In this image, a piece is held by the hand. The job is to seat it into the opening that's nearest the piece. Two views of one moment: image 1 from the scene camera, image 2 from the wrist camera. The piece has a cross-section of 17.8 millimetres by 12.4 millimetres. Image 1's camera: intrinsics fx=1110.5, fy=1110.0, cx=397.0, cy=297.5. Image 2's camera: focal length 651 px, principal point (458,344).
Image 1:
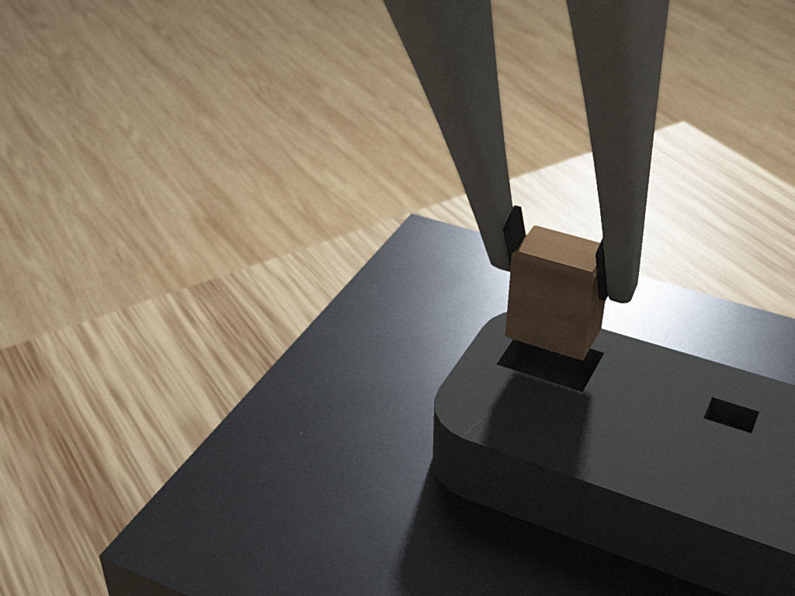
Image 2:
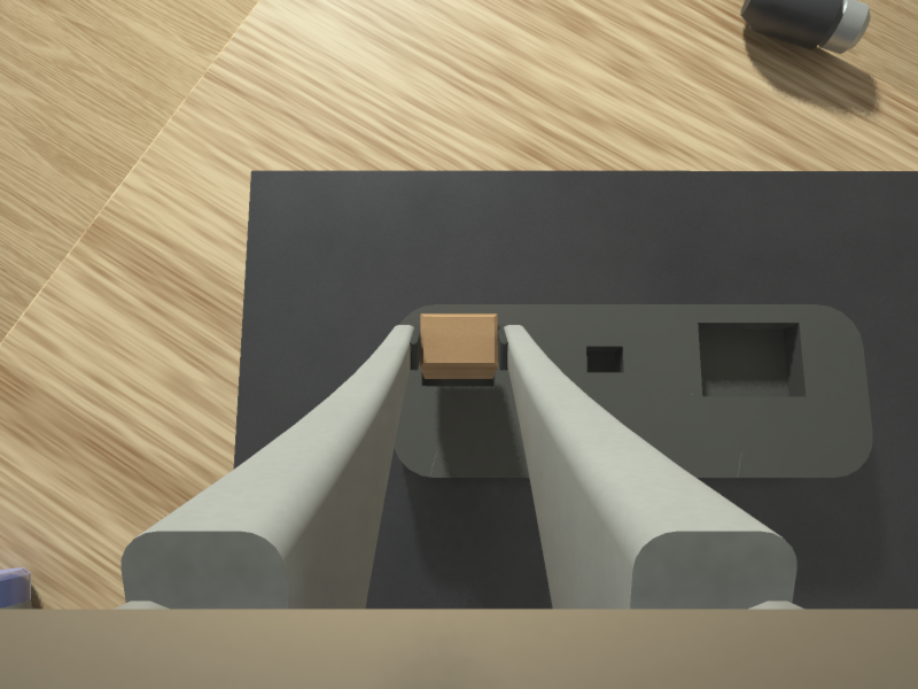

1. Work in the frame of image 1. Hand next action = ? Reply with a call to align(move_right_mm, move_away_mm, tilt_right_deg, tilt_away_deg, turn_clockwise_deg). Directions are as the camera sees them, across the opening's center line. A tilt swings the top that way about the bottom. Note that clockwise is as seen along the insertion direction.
align(0.0, 0.1, 0, 0, 0)
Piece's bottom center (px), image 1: (553,335)
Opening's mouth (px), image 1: (550,358)
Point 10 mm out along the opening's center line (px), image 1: (554,323)
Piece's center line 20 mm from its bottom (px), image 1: (561,260)
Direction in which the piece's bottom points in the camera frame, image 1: [0.00, 0.80, 0.61]
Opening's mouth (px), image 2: (458,359)
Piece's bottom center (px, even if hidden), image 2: (458,355)
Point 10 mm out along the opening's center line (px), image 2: (458,353)
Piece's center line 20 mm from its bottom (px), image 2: (459,342)
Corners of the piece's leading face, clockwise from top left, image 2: (428,335), (489,335), (489,376), (427,376)
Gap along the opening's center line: 7 mm
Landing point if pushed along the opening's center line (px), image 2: (458,359)
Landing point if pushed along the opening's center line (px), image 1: (550,358)
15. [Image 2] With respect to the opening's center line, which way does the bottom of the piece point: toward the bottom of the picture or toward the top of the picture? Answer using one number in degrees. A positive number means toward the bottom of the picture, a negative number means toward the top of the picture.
+0.2
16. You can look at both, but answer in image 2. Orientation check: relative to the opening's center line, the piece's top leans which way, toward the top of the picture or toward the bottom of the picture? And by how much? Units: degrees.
Up, 0.2 deg
